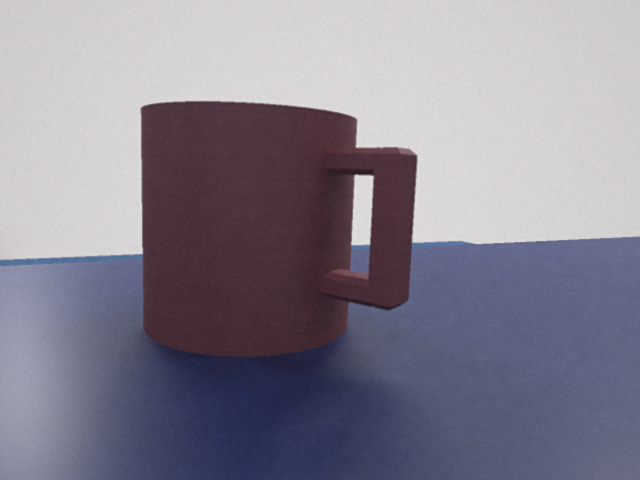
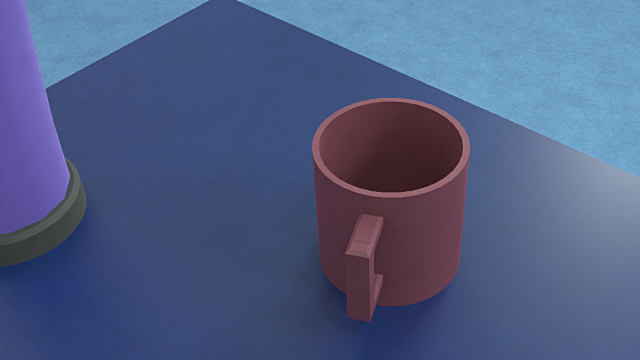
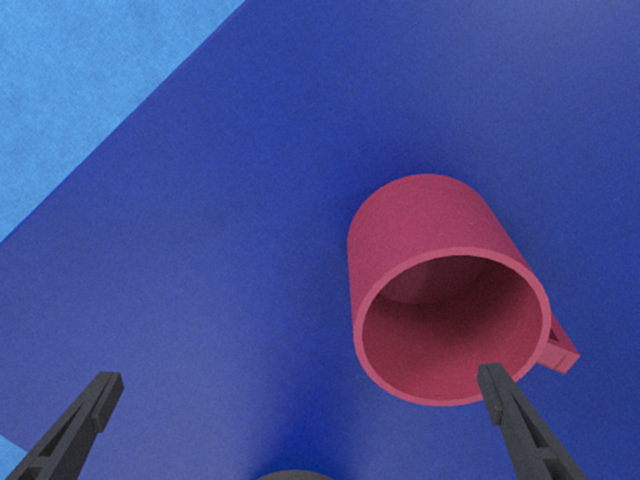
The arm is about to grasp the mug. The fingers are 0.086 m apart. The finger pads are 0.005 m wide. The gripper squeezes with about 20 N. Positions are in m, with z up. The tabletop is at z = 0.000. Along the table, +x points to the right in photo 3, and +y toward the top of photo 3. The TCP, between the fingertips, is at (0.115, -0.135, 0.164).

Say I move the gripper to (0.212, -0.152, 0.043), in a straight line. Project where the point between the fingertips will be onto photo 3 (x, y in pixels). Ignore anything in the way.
(524, 225)

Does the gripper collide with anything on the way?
Yes

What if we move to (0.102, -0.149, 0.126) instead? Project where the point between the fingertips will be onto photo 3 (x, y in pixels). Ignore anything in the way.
(264, 329)

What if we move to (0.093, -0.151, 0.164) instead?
(213, 422)

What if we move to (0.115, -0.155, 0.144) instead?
(302, 382)

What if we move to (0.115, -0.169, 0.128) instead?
(305, 380)
